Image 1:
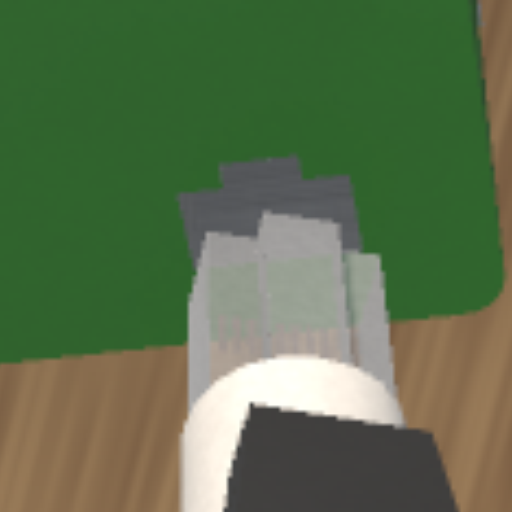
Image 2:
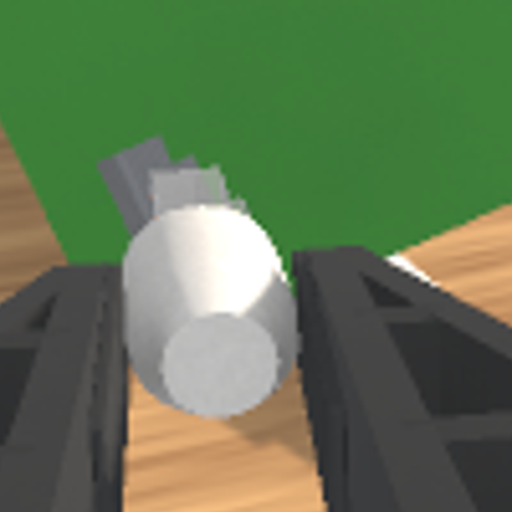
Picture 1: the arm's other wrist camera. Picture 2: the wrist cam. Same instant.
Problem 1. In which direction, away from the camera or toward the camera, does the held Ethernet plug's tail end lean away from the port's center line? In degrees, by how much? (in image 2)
away, 2°
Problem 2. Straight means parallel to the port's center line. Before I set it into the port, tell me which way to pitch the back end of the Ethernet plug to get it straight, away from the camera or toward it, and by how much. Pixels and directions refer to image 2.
Toward the camera by 2°
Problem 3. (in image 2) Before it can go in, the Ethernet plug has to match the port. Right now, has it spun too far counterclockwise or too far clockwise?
clockwise
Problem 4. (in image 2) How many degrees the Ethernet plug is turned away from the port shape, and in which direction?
21° clockwise
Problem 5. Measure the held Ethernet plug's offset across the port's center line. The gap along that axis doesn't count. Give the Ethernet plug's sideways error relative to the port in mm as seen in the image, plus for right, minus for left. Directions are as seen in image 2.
+3.6 mm
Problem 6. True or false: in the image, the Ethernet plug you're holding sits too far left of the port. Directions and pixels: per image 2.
False
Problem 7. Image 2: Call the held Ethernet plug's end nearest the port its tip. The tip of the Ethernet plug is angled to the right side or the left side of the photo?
It is angled to the left side.
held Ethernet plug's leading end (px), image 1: x=283, y=279
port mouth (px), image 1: x=270, y=222
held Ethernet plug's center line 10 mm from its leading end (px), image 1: x=289, y=382
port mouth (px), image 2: x=152, y=201
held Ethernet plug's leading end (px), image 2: x=188, y=226
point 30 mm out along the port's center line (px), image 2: x=148, y=292
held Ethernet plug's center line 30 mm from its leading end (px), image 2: x=214, y=338
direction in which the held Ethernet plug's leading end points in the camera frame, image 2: [-0.05, -0.23, 0.97]
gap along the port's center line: 9.7 mm
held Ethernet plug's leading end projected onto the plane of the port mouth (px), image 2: x=187, y=200
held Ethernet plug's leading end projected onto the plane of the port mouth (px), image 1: x=283, y=184
